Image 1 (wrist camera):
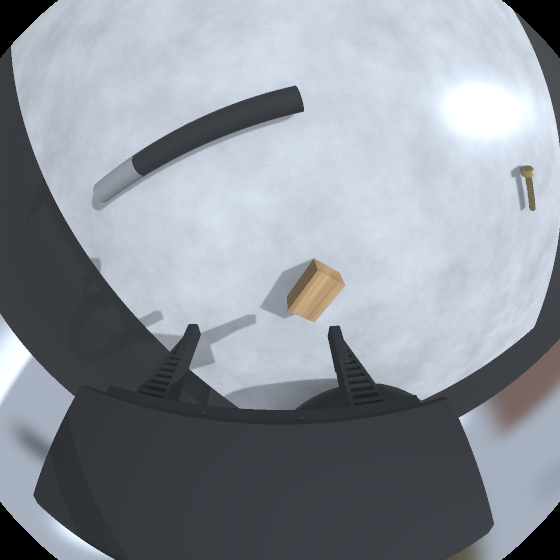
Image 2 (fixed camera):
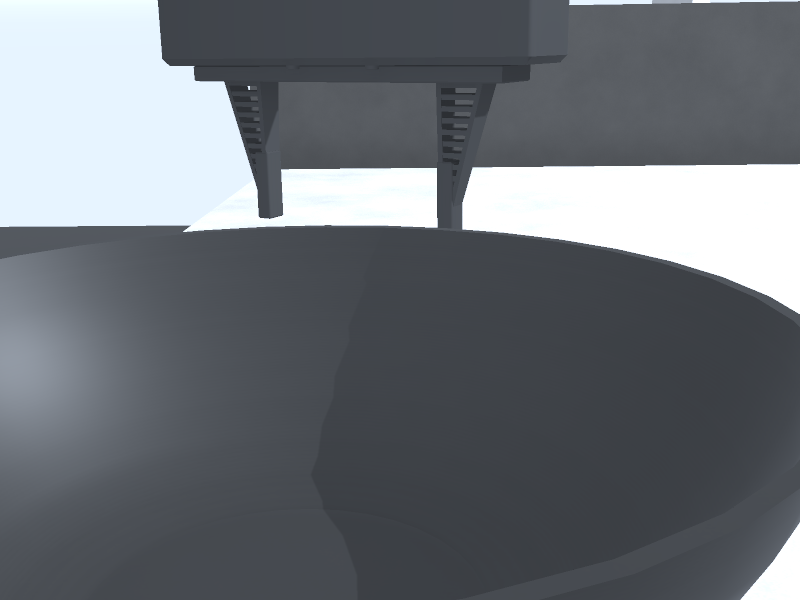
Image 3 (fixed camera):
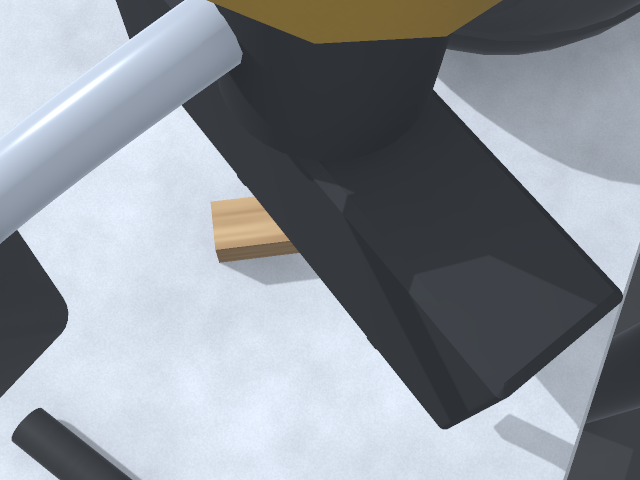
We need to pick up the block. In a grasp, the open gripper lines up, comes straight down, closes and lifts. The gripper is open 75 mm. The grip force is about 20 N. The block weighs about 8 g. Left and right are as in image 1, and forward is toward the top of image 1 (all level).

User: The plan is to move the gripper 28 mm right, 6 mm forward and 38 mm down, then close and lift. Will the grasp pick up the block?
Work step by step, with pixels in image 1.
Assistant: Open fingertips: (252, 287) and (358, 287)
Their height above the table: 5 mm
Way in: clear.
The fingers overlap it by 12 mm from their tips.
Width at the pads: 27 mm
Once gripped, the pads press on it about 10° from head-on.
Weight: about 8 g
Center of mass: (314, 291), 1 mm horizontally from the middle of where it's gripped
The pads can hold that.
Answer: Yes.

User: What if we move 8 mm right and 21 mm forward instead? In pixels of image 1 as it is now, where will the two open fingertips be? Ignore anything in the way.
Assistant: (204, 301) and (347, 301)

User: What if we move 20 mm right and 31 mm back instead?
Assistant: (238, 363) and (350, 362)

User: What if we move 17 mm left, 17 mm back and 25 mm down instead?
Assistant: (193, 322) and (295, 324)

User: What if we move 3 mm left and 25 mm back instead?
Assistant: (204, 356) and (318, 358)
